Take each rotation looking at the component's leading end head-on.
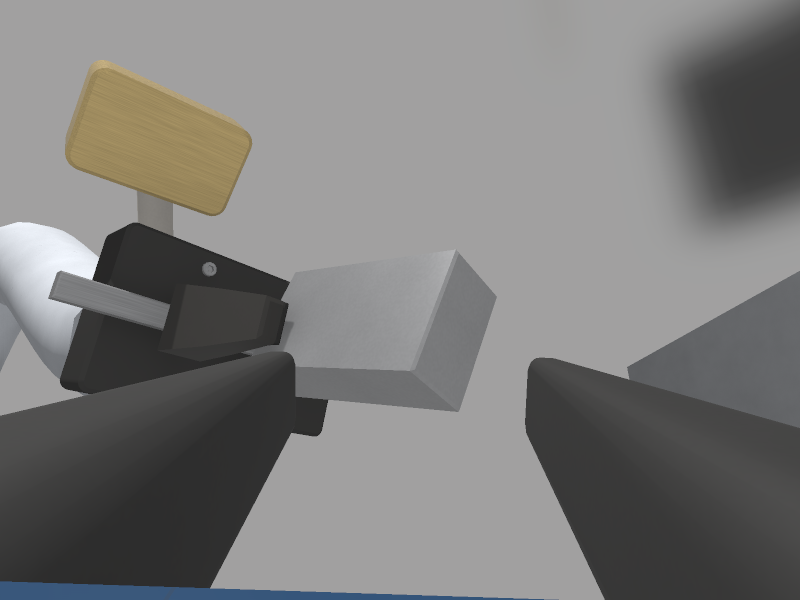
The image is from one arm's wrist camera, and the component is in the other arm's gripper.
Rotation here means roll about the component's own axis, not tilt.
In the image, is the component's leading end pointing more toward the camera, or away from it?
toward

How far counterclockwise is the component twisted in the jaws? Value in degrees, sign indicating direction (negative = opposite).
-15.7
